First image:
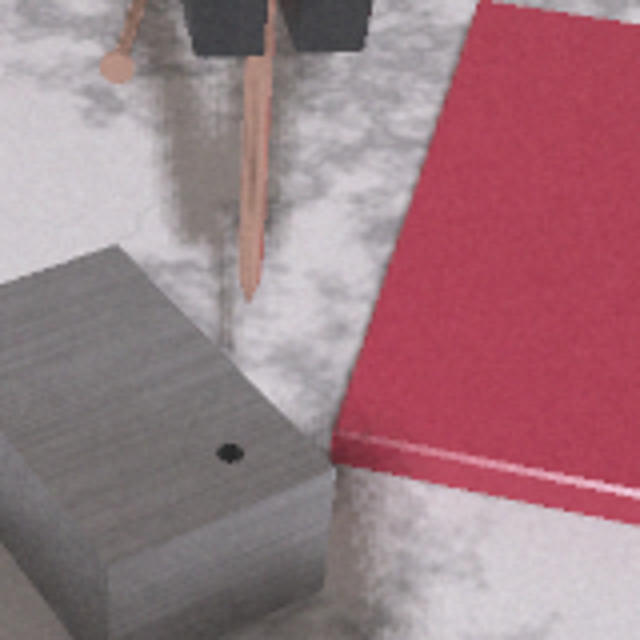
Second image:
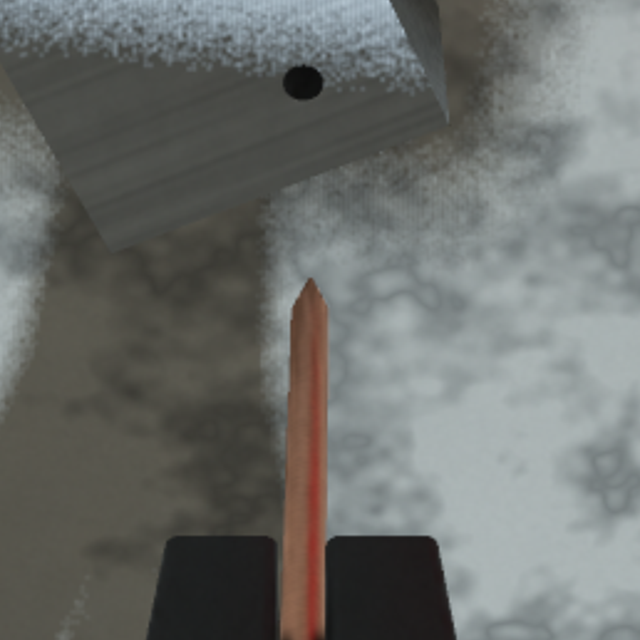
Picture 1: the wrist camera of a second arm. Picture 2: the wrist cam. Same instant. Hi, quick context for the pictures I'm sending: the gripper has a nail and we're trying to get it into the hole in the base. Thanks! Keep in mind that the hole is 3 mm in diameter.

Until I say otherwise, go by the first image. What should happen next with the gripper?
Move the nail 1.0 mm left and 2.1 mm to the far side. Then push it straight in.

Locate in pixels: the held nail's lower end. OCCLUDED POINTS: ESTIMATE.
[248, 303]

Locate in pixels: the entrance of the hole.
[230, 453]

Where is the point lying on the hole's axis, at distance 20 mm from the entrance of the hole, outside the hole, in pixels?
[237, 304]

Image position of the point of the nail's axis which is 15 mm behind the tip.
[254, 173]

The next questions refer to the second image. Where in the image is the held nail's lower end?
[310, 280]

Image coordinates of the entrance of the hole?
[303, 82]

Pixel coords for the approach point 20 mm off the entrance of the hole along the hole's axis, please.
[301, 235]

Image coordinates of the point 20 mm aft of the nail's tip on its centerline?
[306, 478]

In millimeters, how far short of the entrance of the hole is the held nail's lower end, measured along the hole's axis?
21.8 mm

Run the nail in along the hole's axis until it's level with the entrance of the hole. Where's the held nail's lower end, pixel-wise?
[311, 109]

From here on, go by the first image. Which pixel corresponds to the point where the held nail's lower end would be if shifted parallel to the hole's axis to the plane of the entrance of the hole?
[239, 467]
